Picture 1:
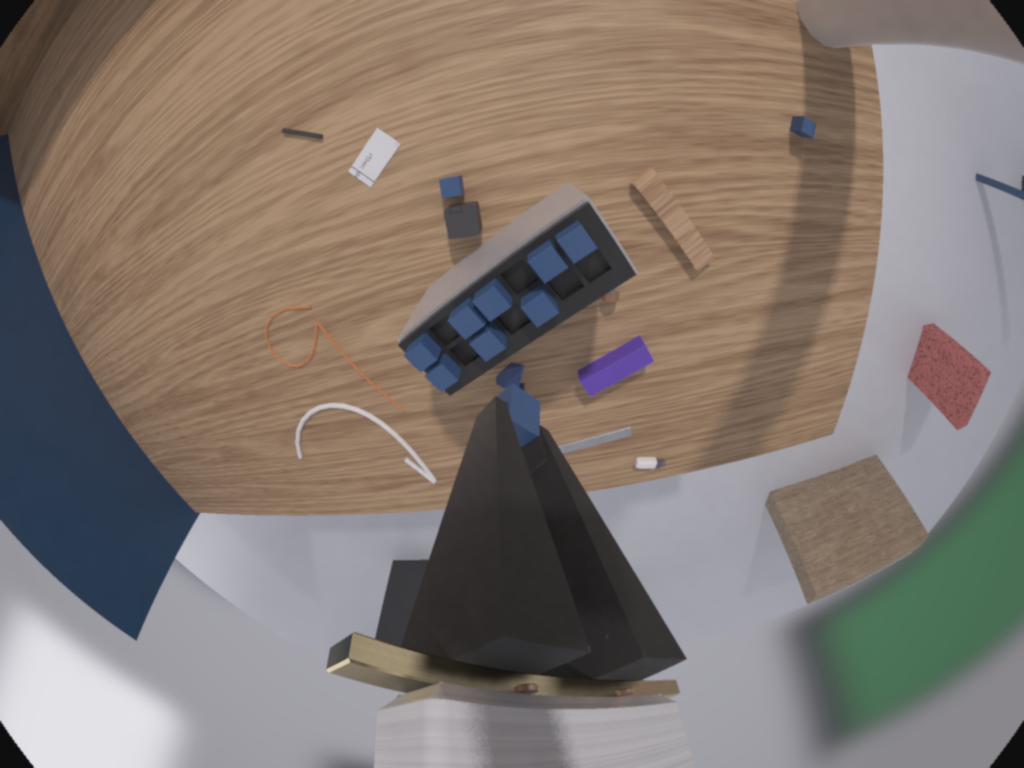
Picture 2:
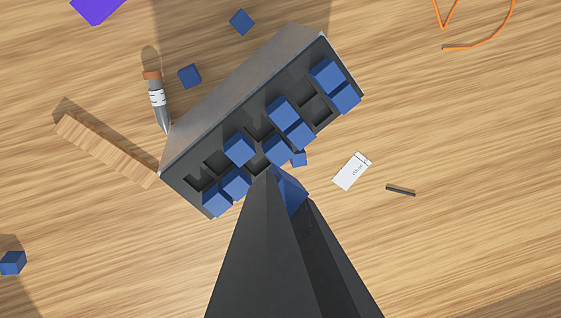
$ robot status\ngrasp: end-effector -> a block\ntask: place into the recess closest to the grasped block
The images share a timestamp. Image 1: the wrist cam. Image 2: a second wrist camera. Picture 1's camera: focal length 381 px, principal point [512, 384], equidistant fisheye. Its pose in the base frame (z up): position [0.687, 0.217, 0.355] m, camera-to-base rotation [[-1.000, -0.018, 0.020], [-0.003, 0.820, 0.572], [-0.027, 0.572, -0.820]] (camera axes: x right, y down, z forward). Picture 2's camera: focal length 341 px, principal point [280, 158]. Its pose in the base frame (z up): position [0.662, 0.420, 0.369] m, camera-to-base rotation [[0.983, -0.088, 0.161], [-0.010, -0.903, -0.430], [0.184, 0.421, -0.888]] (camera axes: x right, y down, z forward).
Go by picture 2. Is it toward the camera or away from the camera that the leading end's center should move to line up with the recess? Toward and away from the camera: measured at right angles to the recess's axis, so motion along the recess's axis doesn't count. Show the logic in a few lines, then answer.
Picture 2: leading end at [275, 183], recess at [259, 128]
Picture 1: leading end at [515, 401], recess at [513, 318]
Let g be the gap along the axis, d the offset away from picture 2's camera, and s the offset to the right in picture 2
s ≈ -2.4 mm
In picture 2 it looks 31.1 mm out along the axis: 0.36 g + 0.93 d + 0.01 s = 31.1
In picture 1 it looks 39.0 mm out along the axis: 0.43 g - 0.85 d + 0.3 s = 39.0
Solving: g = 89.8 mm, d = -1.3 mm
=> Away

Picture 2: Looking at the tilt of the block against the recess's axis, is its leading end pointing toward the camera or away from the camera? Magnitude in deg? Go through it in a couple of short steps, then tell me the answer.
Leading end at [275, 183]
20 mm back along its center line: [284, 198]
If it were straight, that would be at [282, 203]
The difference has a component of 4.0 px toward the camera
At about 1.71 px/mm, that's 4.0 / 1.71 = 2.3 mm
Its tail end leans asin(2.3 / 20) = 7° that way, so its leading end points away from the camera
=> Away, 7°

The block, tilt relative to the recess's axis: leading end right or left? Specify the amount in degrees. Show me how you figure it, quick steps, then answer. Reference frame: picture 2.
Leading end at [275, 183]
20 mm back along its center line: [284, 198]
If it were straight, that would be at [282, 203]
The difference has a component of 3.7 px right
At about 2.05 px/mm, that's 3.7 / 2.05 = 1.8 mm
Its tail end leans asin(1.8 / 20) = 5° that way, so its leading end points left
=> Left, 5°

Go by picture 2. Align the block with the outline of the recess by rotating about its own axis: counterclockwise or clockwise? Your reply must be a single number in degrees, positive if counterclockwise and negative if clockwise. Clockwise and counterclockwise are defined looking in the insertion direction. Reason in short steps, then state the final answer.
Across its leading end, its midline runs from [266, 195] to [284, 171]
Matched to the recess, that would run from [264, 193] to [287, 173]
So it's rolled about 12° counterclockwise
=> -12
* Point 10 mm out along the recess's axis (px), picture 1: [513, 325]
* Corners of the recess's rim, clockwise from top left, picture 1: [495, 316], [516, 301], [532, 321], [511, 335]
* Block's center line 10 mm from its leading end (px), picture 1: [513, 416]
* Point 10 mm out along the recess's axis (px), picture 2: [261, 132]
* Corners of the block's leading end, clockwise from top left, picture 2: [273, 163], [296, 179], [278, 203], [254, 188]
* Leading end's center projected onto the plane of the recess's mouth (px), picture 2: [255, 127]
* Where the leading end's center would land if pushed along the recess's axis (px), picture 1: [517, 320]

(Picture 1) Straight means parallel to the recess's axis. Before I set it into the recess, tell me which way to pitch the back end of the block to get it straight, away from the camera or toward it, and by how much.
Toward the camera by 8°

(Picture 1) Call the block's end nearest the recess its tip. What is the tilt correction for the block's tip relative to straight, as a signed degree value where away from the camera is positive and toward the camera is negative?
+8°
